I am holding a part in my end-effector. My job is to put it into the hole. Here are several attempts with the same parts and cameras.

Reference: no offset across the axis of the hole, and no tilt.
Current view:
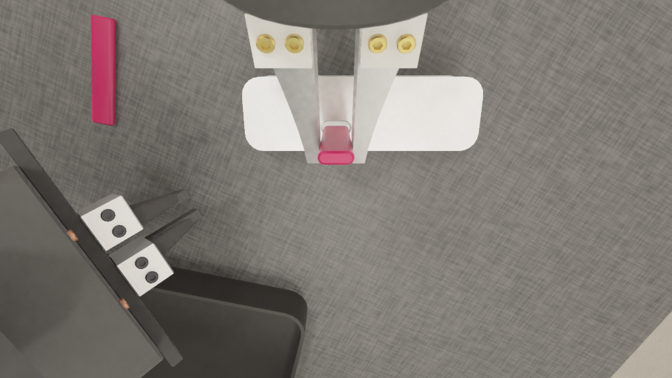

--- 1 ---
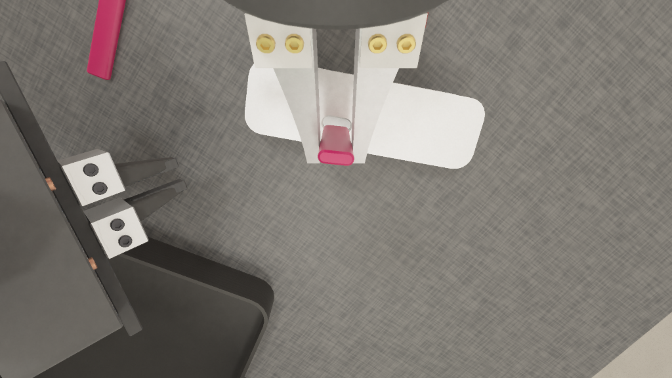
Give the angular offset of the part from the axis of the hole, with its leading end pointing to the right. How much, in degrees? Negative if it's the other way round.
0
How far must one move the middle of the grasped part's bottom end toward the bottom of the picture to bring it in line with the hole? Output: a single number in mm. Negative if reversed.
-2
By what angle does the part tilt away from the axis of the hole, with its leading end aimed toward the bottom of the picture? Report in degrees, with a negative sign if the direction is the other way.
0
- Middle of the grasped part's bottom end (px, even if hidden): (336, 130)
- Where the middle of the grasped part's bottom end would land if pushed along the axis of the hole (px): (336, 128)
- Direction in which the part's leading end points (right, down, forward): [0.00, -0.32, 0.95]

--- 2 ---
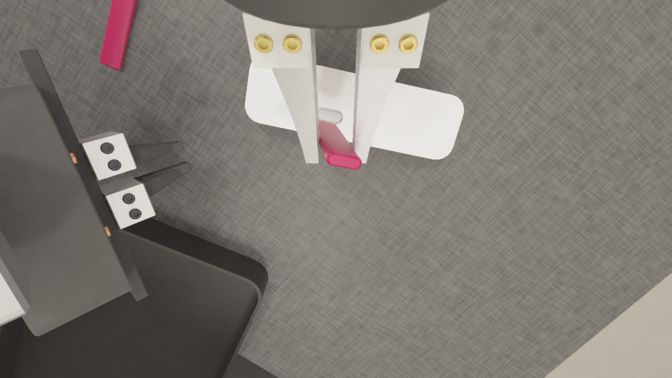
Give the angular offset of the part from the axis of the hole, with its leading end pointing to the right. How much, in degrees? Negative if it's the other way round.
-8
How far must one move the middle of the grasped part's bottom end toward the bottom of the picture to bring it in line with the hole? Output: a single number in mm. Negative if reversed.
-2
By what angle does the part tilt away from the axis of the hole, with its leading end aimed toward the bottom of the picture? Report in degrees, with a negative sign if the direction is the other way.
-3
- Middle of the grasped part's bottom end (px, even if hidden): (324, 126)
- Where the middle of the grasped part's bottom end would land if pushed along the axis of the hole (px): (326, 119)
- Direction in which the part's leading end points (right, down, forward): [-0.14, -0.36, 0.92]

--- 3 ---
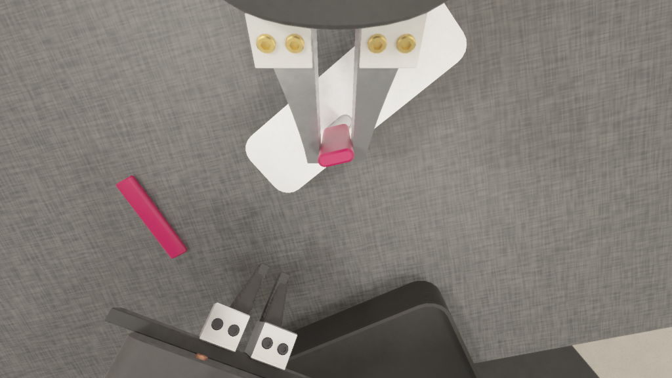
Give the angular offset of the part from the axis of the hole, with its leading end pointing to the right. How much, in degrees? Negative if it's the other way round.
0
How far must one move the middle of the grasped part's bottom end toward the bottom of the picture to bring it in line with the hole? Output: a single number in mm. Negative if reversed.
-1
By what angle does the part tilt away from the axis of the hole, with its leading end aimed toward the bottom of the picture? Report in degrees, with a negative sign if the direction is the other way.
0
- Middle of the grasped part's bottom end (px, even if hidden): (336, 130)
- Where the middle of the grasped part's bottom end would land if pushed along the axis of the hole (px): (336, 128)
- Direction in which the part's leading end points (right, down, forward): [0.00, -0.32, 0.95]

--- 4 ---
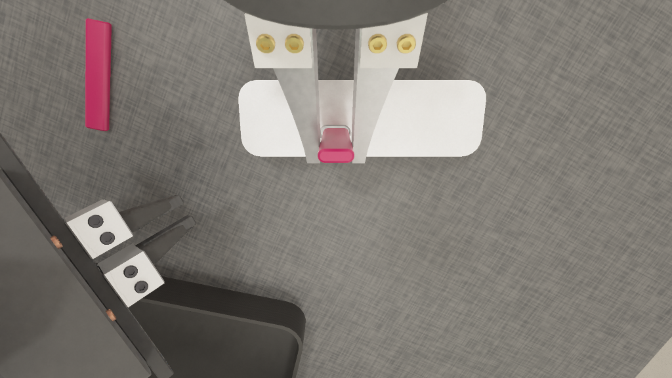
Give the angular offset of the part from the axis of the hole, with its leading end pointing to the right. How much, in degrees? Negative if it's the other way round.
0
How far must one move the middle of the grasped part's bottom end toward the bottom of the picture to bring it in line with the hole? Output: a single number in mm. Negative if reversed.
0
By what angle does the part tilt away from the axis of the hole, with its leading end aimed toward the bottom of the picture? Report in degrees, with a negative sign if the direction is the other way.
0
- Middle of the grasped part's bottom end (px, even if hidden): (335, 132)
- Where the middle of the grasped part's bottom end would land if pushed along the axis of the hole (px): (335, 132)
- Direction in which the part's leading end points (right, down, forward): [0.00, -0.28, 0.96]

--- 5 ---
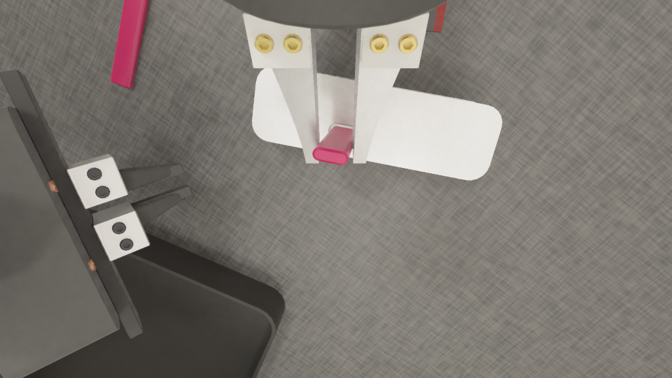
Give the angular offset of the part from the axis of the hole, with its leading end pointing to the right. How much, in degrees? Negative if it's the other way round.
0
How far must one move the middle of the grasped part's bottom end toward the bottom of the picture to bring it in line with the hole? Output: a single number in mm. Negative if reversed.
0
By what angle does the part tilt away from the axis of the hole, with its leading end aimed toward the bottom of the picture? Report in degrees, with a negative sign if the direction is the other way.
0
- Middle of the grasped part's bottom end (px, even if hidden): (344, 132)
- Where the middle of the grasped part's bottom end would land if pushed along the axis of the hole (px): (344, 131)
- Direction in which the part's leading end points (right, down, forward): [0.10, -0.29, 0.95]

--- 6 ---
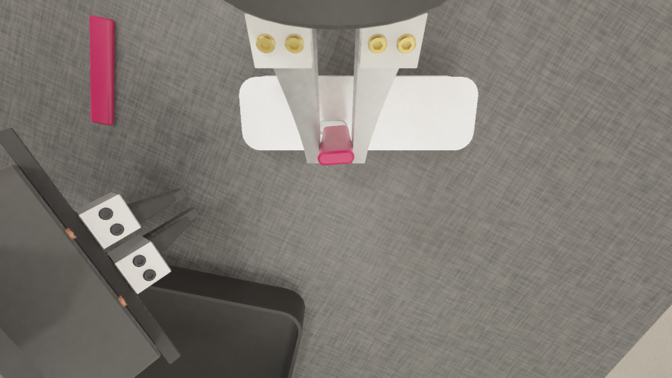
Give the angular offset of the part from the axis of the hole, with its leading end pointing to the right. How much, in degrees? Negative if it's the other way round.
0
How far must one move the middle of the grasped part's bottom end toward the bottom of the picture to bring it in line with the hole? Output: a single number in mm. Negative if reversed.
0
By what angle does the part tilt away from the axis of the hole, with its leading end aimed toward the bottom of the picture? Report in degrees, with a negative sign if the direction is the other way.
0
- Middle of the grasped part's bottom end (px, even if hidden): (335, 130)
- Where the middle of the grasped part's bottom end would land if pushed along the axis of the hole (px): (335, 127)
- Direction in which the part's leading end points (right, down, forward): [0.00, -0.32, 0.95]

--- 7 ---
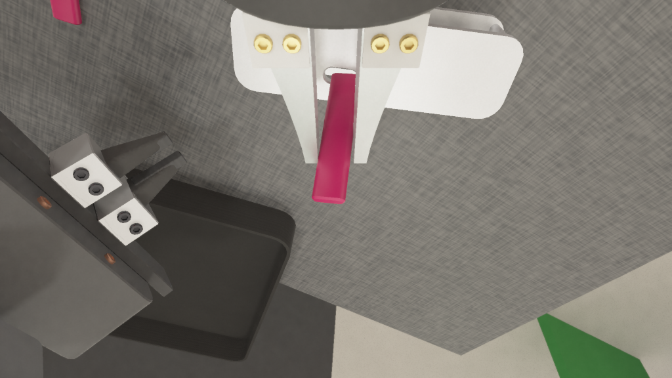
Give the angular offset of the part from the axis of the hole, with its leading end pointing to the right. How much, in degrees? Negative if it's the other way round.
+1
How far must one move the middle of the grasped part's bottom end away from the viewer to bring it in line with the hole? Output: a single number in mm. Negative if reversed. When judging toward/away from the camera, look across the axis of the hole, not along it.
+1
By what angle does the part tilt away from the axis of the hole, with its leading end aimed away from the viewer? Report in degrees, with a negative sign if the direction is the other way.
-27
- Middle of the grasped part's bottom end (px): (346, 75)
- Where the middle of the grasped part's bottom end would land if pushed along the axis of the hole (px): (346, 74)
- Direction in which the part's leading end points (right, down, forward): [0.13, -0.92, 0.38]
